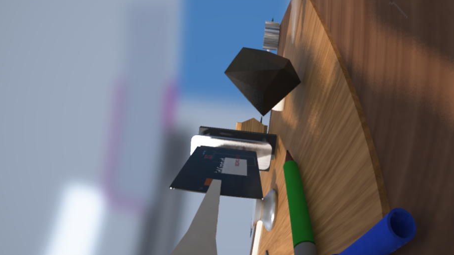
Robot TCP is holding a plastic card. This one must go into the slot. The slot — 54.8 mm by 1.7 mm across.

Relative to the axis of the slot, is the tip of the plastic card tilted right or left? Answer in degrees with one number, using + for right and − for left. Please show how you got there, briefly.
Tip at (226, 149)
50 mm back along its center line: (221, 170)
If it were straight, that would be at (218, 170)
The difference has a component of 2.4 px right
At about 1.43 px/mm, that's 2.4 / 1.43 = 1.7 mm
Its rear end leans asin(1.7 / 50) = 2° that way, so its tip points left
Final answer: -2

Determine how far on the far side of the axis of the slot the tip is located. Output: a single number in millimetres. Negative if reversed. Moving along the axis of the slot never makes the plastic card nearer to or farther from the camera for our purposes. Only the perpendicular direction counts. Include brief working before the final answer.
Tip at (226, 149), slot at (227, 149)
Gap along the axis ≈ 17.2 mm
Pushed straight in, it lands at (228, 144)
Its miss has a component of 4.8 px closer to the camera
Scale that way ≈ 0.98 px/mm
Offset = 4.8 / 0.98 = 4.9 mm
Final answer: -4.9

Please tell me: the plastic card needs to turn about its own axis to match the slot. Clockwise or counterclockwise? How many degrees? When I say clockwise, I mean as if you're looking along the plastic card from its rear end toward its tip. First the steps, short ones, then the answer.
Across its tip, its midline runs from (198, 146) to (254, 152)
Matched to the slot, that would run from (198, 146) to (254, 152)
So it's rolled about 0°
Final answer: 0 deg
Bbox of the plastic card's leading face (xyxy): [198, 146, 254, 152]
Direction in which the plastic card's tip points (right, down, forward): [0.03, -0.21, 0.98]
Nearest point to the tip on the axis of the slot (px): (225, 154)
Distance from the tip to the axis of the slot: 5.1 mm
